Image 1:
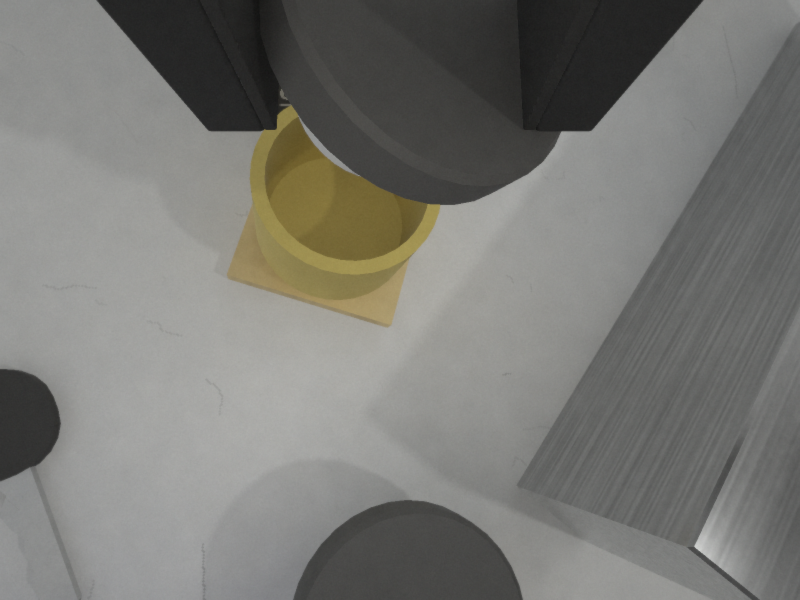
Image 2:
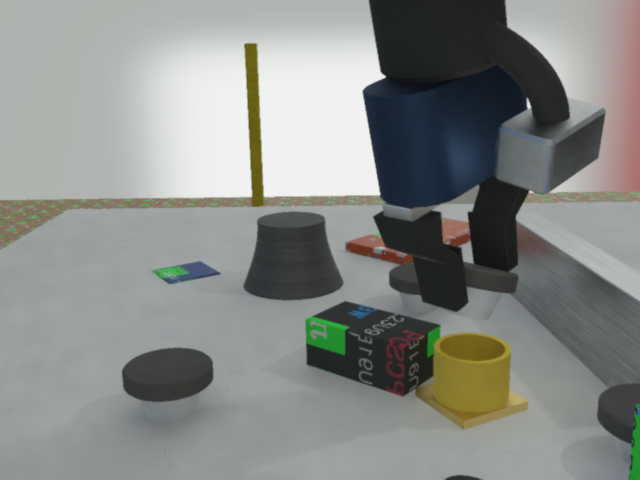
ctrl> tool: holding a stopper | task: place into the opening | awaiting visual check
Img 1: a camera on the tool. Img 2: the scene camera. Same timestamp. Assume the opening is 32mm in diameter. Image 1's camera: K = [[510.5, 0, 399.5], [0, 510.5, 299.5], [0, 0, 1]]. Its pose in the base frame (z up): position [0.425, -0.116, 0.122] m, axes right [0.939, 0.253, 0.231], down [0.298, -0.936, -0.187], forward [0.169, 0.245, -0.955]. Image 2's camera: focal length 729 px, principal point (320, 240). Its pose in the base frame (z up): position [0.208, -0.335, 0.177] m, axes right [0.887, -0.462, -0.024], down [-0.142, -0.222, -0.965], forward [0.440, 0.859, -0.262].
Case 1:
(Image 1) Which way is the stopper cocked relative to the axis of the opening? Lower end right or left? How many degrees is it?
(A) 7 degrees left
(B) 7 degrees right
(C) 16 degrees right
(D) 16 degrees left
D
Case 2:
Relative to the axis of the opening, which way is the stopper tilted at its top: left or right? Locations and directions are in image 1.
Right
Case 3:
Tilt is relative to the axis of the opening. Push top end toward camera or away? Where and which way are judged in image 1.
toward
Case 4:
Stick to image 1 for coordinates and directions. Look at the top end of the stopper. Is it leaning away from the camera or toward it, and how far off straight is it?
Away from the camera, 5 degrees
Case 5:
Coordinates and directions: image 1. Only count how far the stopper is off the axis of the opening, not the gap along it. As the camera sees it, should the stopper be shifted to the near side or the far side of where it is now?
the near side
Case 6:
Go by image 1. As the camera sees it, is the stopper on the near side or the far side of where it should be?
the far side
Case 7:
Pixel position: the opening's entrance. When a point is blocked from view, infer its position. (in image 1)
(349, 180)
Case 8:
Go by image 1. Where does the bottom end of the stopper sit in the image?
(364, 108)
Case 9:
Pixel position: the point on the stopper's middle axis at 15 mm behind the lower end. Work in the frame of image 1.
(412, 56)
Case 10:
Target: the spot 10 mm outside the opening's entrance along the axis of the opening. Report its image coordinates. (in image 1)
(357, 157)
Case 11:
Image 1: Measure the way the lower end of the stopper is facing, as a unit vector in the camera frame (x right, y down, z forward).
[-0.50, 0.17, 0.85]
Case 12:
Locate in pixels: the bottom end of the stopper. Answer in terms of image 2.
(463, 313)
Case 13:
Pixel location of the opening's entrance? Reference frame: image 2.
(472, 347)
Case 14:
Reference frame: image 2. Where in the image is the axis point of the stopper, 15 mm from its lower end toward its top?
(469, 283)
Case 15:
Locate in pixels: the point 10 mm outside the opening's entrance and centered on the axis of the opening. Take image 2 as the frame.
(472, 328)
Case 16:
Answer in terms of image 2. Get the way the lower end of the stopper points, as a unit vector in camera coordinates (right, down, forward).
[-0.19, 0.98, 0.06]
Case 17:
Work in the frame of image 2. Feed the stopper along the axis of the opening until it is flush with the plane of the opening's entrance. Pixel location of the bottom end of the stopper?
(462, 343)
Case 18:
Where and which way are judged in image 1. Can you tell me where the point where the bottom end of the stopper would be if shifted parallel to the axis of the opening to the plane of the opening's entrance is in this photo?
(351, 153)
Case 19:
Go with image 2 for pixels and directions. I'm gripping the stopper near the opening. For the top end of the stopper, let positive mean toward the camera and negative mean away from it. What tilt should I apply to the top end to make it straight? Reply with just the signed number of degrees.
14
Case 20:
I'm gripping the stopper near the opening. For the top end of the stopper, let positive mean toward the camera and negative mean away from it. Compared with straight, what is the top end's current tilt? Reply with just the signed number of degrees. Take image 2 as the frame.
-14
